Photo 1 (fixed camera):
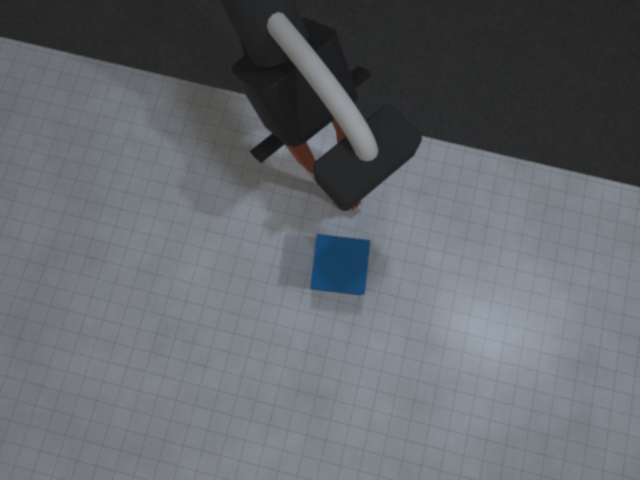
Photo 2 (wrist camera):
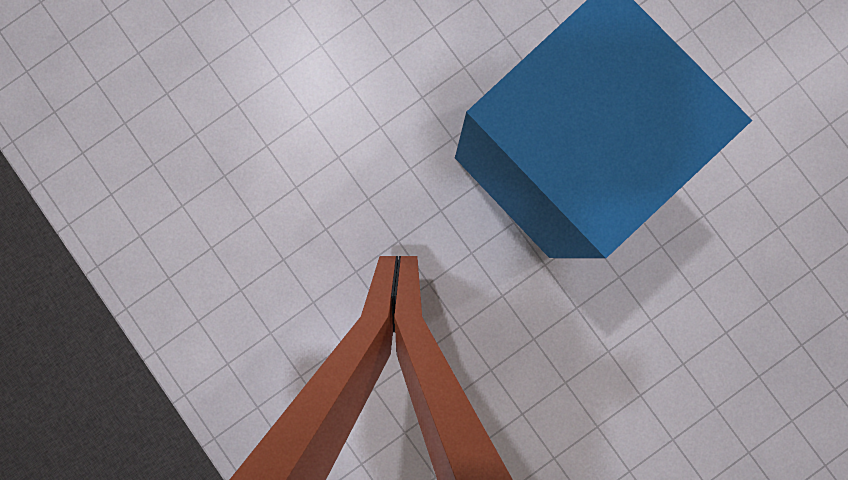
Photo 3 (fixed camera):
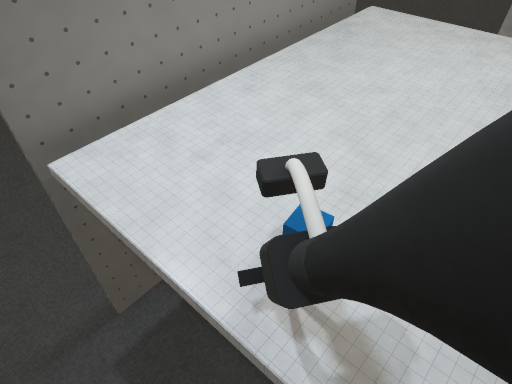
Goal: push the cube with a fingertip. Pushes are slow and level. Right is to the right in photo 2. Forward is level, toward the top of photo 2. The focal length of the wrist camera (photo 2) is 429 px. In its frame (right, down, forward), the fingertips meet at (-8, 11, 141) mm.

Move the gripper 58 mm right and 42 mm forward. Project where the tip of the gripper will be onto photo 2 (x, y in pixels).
(574, 146)

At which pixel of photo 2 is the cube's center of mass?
(574, 142)

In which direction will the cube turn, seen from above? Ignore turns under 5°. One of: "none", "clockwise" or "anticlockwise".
none

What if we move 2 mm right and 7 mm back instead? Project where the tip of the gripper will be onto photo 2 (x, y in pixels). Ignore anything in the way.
(405, 294)

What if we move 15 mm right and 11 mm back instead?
(445, 308)

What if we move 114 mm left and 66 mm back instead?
(51, 477)

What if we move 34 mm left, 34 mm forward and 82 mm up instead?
(123, 57)

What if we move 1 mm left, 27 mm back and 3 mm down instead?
(396, 356)
